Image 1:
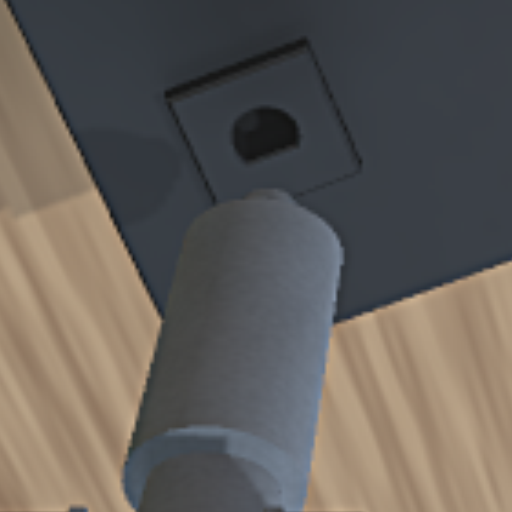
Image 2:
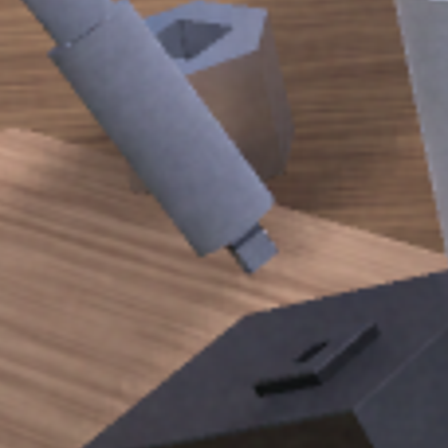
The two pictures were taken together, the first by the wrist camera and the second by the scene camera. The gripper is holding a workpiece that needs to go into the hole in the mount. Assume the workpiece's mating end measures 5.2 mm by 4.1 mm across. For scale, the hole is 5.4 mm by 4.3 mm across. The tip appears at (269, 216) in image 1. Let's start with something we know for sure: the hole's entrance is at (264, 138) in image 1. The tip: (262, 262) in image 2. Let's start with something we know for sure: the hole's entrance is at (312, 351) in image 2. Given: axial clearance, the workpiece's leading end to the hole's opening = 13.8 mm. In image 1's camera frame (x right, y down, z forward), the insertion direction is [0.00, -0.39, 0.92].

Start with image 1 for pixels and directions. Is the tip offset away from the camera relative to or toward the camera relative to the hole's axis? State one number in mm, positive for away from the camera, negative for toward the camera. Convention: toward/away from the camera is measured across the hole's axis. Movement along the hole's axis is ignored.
+0.1
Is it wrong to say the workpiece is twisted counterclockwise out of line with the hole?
Yes
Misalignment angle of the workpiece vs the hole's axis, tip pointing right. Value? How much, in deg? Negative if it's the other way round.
+7
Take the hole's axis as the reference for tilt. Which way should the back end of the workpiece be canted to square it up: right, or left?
It should be canted right.
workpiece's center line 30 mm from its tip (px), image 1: (227, 421)
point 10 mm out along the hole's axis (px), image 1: (268, 193)
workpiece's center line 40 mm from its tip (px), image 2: (78, 14)
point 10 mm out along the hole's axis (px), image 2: (275, 286)
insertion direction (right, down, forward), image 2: [0.43, 0.87, 0.25]
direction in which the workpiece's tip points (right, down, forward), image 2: [0.52, 0.80, 0.31]
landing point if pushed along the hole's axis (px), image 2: (312, 351)
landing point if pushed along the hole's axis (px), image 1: (264, 139)
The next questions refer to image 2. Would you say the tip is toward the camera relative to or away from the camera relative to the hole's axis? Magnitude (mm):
toward, 0.1 mm
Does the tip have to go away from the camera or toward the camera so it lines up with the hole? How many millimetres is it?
away, 0.1 mm
